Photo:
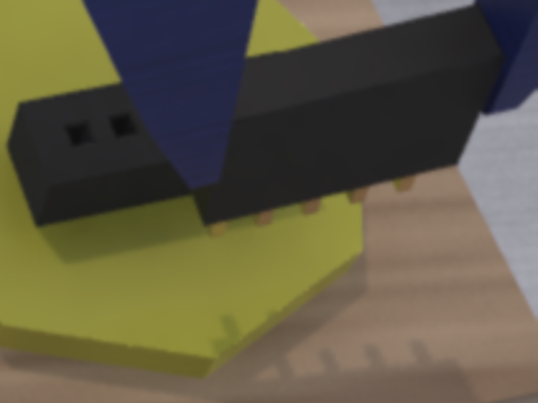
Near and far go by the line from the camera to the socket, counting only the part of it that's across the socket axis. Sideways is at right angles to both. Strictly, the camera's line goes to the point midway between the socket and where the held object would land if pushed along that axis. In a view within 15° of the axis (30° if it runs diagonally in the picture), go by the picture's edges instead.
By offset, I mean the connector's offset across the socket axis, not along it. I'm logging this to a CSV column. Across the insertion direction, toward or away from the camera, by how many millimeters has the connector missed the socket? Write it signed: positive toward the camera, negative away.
4.8
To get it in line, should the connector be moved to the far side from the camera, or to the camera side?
To the far side from the camera, 4.8 mm.
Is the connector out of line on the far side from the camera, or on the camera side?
On the camera side, 4.8 mm.
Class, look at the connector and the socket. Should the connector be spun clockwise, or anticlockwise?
anticlockwise
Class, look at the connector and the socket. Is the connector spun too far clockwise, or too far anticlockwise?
clockwise
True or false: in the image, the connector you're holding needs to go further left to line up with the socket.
True
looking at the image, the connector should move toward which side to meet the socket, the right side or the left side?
the left side
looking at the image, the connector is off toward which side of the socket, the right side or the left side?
the right side
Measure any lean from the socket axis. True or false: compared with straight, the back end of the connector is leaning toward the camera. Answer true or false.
true
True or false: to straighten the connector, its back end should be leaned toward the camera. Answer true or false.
false
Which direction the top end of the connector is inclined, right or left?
It is inclined to the left.
